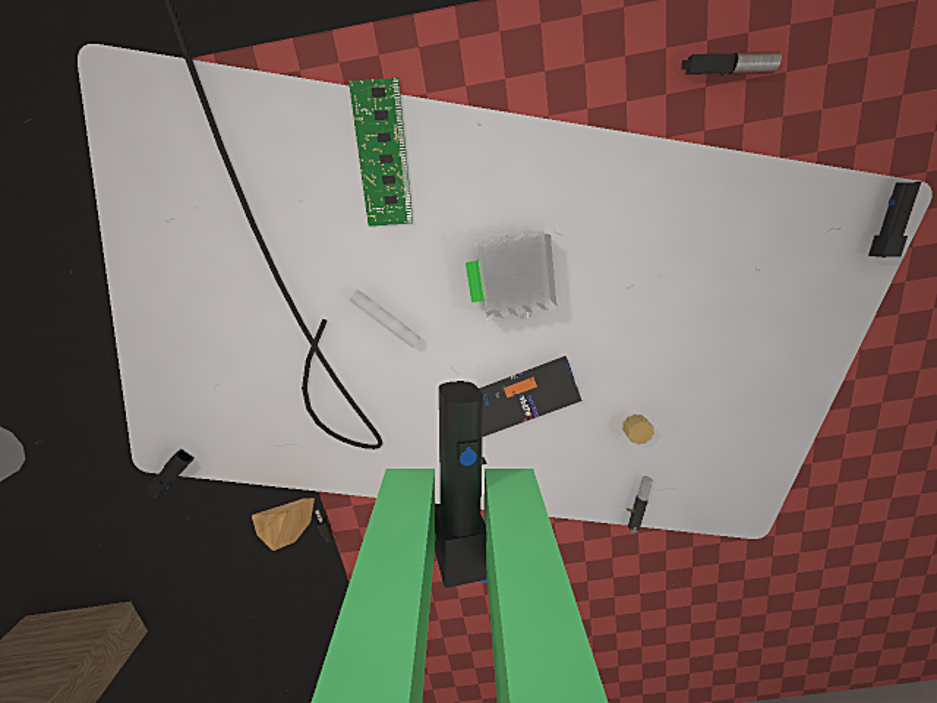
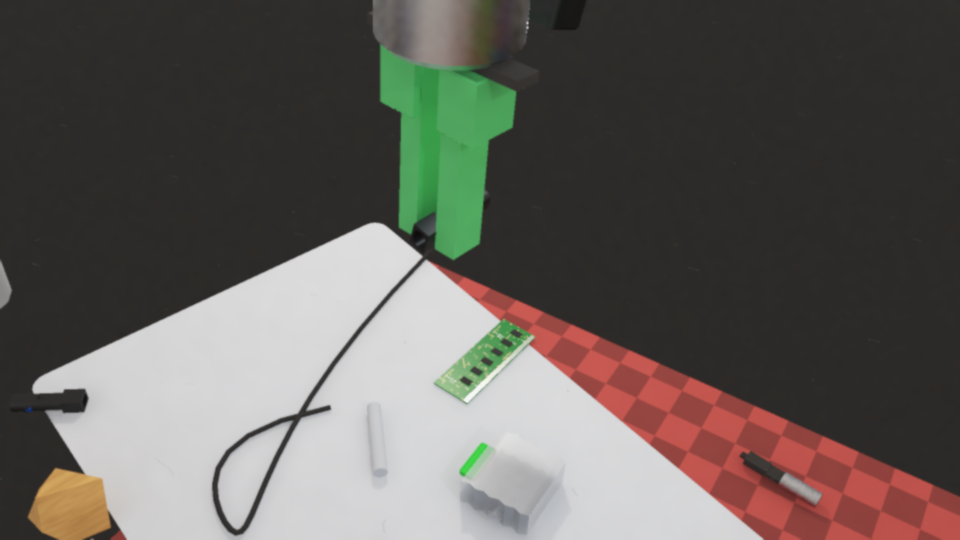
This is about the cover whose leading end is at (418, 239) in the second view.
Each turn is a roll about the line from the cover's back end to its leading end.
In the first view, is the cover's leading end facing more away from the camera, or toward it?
away

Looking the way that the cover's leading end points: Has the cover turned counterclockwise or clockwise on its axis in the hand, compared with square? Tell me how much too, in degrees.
14.2° counterclockwise

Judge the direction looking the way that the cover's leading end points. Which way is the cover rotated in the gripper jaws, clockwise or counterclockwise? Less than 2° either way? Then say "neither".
counterclockwise

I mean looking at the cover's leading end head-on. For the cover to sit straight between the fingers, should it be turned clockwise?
no

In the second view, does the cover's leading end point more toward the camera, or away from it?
toward

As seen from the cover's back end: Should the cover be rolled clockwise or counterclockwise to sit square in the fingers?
clockwise
